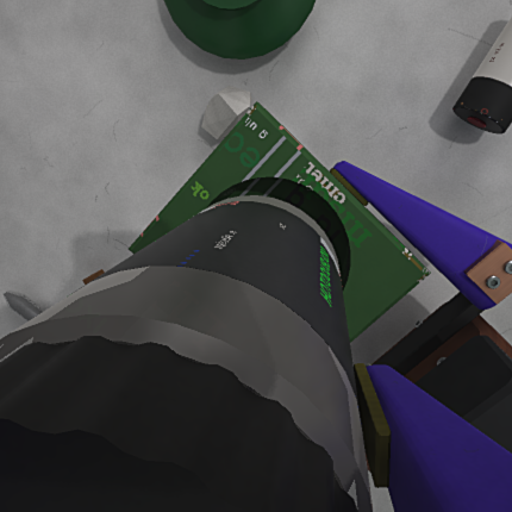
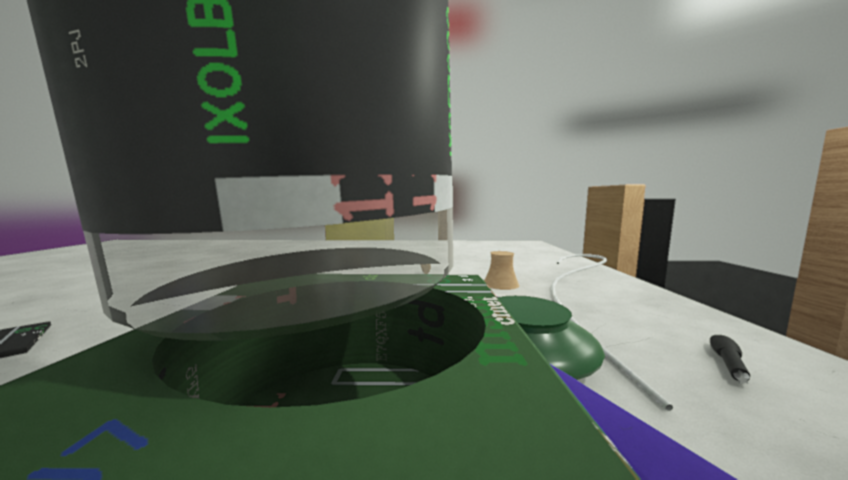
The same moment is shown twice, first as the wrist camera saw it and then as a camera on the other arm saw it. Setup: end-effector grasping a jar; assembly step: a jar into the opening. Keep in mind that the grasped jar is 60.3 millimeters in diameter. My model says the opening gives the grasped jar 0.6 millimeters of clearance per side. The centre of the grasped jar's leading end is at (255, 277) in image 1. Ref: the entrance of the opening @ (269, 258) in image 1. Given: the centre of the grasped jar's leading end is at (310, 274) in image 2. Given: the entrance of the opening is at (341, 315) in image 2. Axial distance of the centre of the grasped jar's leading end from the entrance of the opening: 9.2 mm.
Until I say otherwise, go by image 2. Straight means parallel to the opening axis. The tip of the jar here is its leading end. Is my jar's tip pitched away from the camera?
Yes.
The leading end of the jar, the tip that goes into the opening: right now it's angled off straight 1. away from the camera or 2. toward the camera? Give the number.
1
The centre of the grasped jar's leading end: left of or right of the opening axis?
Left
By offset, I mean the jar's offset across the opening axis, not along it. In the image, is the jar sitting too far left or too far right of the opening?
Left
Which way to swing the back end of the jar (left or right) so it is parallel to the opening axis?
Right
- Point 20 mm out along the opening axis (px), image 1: (259, 273)
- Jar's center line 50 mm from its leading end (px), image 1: (217, 358)
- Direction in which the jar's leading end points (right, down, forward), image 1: [0.11, -0.25, 0.96]
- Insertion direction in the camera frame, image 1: [0.13, -0.17, 0.98]
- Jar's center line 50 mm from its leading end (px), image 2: (280, 6)
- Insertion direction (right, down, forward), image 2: [0.00, 0.99, 0.12]
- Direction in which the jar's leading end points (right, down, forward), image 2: [0.04, 0.98, 0.18]
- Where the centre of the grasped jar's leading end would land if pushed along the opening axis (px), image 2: (312, 316)
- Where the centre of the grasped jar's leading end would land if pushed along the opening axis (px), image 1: (260, 270)
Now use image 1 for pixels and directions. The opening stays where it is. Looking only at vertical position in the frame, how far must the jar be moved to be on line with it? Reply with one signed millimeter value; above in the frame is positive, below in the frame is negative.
+5 mm
